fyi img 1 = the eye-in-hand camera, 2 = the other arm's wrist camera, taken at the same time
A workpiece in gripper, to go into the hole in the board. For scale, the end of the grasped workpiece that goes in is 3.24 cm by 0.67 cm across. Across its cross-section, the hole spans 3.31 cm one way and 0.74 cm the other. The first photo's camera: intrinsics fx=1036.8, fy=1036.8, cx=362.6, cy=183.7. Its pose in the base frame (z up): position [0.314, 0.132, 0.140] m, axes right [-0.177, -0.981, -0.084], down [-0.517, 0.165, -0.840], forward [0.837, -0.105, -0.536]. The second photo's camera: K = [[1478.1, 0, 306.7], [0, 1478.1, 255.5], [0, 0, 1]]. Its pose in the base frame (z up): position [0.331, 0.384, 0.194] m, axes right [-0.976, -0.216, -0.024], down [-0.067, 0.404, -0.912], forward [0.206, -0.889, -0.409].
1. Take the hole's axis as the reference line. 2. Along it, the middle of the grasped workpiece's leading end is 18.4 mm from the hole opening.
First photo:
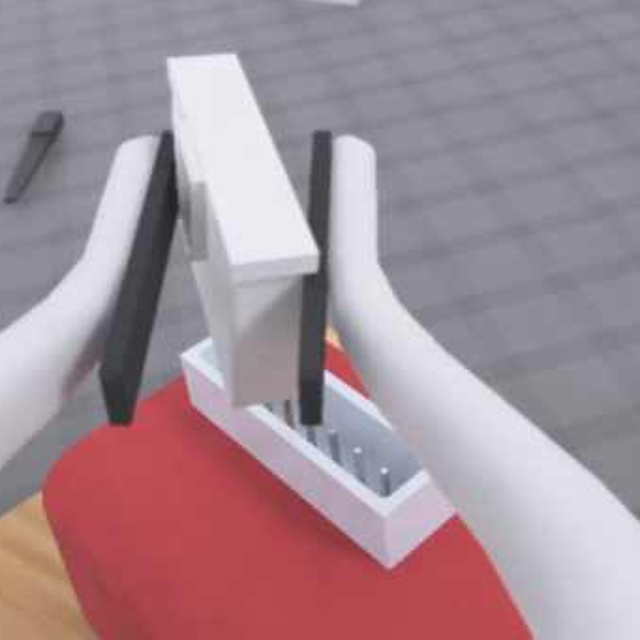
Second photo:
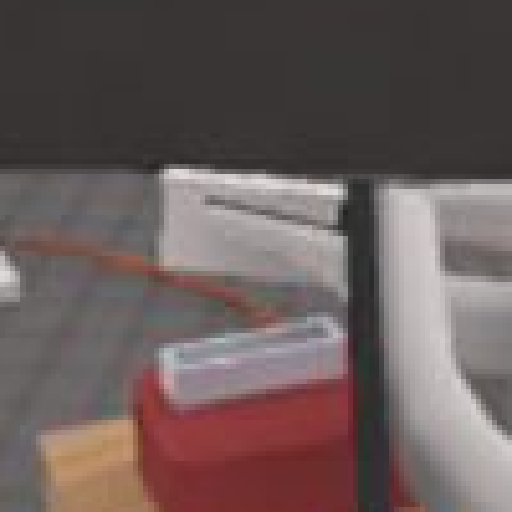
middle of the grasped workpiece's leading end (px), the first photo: [231, 289]
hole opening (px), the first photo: [306, 403]
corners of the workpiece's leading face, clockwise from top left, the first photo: [174, 201], [232, 194], [302, 399], [230, 412]
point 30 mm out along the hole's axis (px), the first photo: [272, 182]
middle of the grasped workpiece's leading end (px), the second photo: [245, 272]
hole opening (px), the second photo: [253, 343]
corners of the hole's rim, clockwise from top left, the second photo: [169, 350], [323, 321], [336, 336], [179, 366]
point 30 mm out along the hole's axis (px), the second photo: [247, 205]
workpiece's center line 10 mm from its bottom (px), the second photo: [250, 222]
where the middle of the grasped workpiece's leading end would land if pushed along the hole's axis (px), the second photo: [249, 357]
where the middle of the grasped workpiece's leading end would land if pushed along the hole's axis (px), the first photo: [256, 417]

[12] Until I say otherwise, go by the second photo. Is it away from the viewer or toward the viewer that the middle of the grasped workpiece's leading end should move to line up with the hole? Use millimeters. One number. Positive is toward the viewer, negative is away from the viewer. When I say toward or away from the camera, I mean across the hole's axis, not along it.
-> -5.8

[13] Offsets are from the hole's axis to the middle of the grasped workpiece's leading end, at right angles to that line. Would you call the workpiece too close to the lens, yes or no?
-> Yes

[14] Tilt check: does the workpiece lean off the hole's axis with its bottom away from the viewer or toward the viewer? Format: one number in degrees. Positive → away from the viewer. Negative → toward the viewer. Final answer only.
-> -7

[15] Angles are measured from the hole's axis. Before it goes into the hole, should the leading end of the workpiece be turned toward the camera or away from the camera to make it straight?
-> away

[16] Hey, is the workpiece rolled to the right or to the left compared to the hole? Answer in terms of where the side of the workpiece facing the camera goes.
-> left

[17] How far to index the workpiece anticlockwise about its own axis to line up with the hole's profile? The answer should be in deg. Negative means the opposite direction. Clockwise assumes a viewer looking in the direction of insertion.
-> 26

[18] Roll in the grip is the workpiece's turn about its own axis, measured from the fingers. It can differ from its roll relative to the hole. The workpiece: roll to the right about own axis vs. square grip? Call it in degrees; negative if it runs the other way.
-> 17

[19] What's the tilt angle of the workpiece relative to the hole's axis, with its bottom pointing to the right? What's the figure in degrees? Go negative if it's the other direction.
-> -7

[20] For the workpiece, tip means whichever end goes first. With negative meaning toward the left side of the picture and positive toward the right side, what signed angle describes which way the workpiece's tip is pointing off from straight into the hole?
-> -7°

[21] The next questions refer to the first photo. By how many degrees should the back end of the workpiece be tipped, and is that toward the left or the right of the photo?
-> 9°, toward the left.

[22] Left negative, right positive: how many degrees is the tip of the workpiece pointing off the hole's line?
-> -9°
